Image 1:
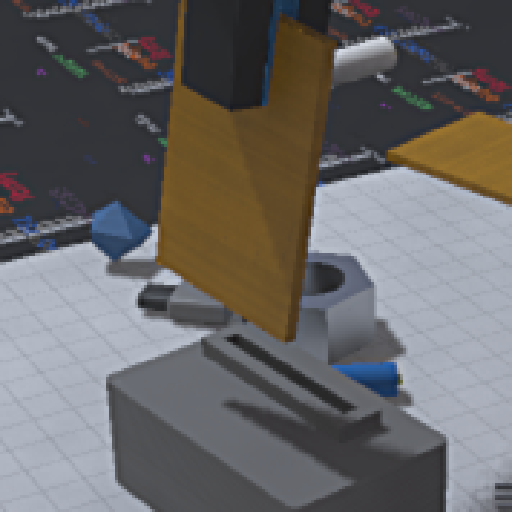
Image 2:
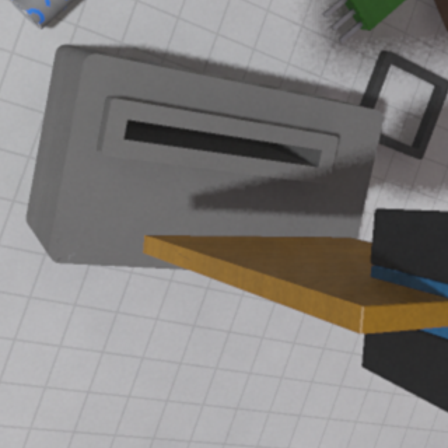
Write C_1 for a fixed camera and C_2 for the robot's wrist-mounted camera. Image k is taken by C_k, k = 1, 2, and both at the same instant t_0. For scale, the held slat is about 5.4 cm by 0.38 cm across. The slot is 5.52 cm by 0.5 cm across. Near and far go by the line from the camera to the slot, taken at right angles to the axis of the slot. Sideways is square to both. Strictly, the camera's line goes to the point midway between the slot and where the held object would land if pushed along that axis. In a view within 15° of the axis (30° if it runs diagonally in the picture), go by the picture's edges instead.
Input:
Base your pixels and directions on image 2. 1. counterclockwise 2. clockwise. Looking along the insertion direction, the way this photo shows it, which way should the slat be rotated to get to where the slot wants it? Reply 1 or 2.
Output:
2

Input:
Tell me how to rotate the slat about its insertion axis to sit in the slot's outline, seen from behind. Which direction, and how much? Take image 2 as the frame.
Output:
Clockwise, 3 degrees

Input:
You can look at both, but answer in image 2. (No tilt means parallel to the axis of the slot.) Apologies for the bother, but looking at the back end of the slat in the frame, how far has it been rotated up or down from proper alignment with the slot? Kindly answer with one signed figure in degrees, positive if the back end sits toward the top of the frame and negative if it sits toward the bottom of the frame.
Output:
+9°

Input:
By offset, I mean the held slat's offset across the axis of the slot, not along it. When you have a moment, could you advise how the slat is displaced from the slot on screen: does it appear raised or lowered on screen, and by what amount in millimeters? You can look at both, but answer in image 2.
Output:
Lowered, 18.3 mm

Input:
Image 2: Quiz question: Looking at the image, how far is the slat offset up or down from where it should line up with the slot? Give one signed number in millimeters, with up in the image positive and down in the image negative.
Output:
-18.3 mm

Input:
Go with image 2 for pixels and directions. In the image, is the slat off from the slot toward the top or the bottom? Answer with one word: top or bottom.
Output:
bottom
